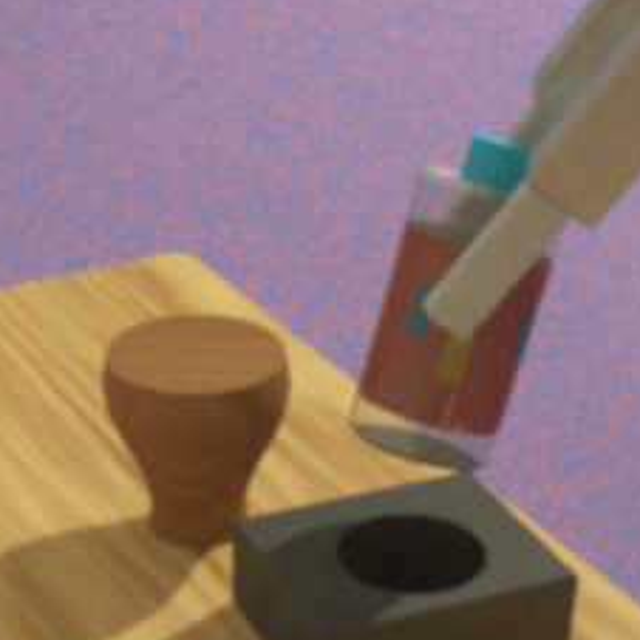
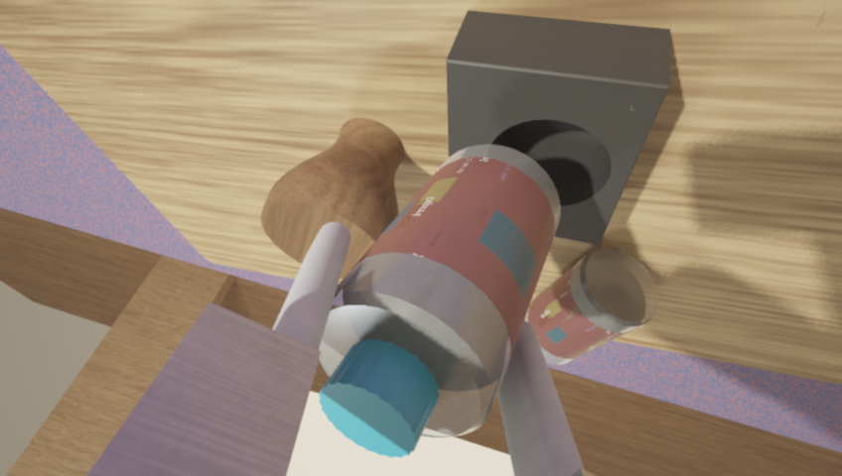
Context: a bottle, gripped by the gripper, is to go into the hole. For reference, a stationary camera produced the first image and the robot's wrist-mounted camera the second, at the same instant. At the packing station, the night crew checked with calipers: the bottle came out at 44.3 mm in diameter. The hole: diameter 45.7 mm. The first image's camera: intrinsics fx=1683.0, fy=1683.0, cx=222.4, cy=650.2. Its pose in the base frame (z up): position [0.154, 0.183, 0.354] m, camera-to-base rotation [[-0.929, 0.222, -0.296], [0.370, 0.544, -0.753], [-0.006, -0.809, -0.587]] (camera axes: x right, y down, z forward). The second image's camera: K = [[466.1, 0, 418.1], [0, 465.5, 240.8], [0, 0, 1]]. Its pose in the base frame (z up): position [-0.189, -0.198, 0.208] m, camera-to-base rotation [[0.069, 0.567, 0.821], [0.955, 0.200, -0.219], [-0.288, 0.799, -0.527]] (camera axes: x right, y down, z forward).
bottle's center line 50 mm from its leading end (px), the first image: (466, 284)
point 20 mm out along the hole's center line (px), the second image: (538, 207)
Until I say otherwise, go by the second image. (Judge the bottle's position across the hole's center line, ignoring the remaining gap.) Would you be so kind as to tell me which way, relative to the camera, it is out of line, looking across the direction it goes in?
Toward the camera
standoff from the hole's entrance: 27.4 mm
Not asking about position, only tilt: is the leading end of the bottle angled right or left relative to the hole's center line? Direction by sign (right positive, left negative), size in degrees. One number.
+8
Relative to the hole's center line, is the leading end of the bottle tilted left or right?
right
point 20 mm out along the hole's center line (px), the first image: (415, 495)
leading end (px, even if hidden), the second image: (495, 202)
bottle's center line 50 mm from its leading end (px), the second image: (440, 294)
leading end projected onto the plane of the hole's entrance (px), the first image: (411, 524)
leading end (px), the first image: (416, 446)
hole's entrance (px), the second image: (546, 167)
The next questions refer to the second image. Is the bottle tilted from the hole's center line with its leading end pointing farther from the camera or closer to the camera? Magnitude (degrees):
farther, 19°
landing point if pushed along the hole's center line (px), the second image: (509, 147)
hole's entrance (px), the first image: (411, 552)
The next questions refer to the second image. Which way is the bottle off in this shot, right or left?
It's off to the left.
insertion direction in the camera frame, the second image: [0.29, -0.80, 0.53]
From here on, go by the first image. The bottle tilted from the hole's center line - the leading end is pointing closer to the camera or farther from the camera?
closer
